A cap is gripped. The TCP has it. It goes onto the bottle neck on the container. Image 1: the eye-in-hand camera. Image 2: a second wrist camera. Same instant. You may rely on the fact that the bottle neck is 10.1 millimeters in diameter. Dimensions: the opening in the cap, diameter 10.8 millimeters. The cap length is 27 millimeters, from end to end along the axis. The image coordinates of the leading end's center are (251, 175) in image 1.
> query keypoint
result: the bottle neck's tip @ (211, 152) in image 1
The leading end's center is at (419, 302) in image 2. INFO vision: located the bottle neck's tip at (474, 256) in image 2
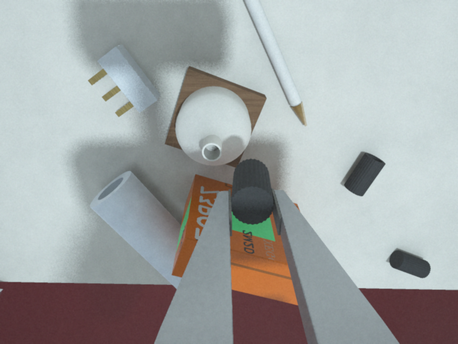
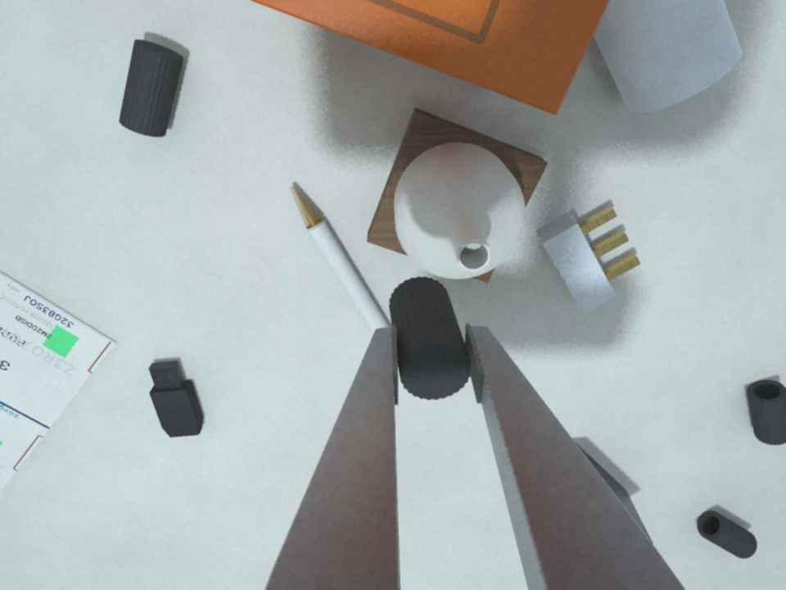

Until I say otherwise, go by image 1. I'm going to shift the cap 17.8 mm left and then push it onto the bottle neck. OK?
No. Tilt the cap's rear end 4° right and 4° farther from the camera, pivoting on its leading end. Then make that move, and guide it straight on.
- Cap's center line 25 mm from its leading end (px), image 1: (252, 202)
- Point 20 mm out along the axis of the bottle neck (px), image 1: (210, 170)
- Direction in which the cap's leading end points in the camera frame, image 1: [0.05, -0.39, 0.92]
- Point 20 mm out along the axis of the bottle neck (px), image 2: (485, 286)
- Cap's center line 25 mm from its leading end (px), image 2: (434, 365)
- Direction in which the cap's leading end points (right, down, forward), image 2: [-0.09, -0.52, 0.85]
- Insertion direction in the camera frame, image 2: [-0.02, -0.46, 0.89]
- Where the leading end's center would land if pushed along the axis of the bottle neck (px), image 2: (413, 259)
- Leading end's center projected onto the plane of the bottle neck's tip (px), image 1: (247, 150)
